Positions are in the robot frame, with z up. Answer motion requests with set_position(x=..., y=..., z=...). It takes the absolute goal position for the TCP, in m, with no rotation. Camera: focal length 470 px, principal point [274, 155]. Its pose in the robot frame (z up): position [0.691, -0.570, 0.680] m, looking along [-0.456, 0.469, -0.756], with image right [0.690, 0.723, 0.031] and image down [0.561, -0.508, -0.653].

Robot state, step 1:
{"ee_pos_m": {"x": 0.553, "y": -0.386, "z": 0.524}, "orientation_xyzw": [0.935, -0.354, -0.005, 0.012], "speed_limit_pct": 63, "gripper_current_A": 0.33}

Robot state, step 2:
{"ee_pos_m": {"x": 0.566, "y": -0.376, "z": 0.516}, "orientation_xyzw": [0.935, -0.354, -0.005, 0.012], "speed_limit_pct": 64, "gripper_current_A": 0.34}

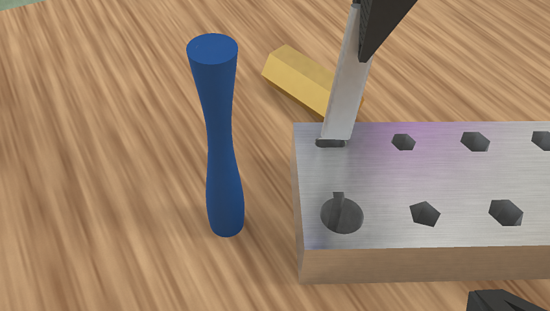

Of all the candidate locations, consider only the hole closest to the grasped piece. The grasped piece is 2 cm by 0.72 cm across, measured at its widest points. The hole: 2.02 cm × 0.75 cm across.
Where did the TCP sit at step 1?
{"x": 0.553, "y": -0.386, "z": 0.524}

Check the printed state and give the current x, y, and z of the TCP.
{"x": 0.566, "y": -0.376, "z": 0.516}

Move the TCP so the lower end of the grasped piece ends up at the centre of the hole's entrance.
set_position(x=0.565, y=-0.380, z=0.512)

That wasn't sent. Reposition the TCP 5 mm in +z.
set_position(x=0.566, y=-0.376, z=0.521)
